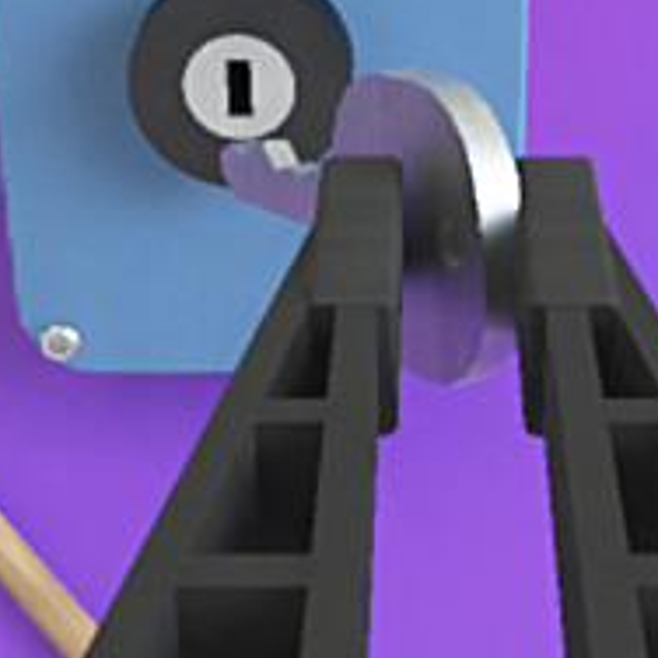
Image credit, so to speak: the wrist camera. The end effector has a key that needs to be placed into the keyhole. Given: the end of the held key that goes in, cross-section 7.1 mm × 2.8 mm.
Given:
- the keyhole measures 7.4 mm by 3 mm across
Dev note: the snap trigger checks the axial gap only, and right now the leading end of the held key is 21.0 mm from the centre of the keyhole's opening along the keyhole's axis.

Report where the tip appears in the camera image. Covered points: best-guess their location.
[233, 160]
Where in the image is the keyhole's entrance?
[239, 87]
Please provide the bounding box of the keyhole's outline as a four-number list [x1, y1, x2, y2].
[225, 58, 253, 116]
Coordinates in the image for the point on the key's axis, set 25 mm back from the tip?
[336, 195]
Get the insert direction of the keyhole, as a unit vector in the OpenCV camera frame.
[0.00, -0.46, 0.89]
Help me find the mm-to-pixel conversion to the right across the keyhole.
8.5
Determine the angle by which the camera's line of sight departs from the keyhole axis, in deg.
23
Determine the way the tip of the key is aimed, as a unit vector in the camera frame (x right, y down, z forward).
[-0.49, -0.19, 0.85]
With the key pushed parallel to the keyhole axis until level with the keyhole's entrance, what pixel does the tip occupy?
[249, 87]
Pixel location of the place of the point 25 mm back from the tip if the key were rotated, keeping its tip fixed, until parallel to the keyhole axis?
[208, 266]
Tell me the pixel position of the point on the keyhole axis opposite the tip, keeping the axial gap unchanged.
[221, 159]
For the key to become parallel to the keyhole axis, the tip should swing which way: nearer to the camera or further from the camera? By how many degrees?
22 degrees nearer
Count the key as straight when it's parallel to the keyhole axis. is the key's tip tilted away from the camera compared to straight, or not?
yes
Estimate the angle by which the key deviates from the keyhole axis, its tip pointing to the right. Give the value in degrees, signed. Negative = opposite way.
-25
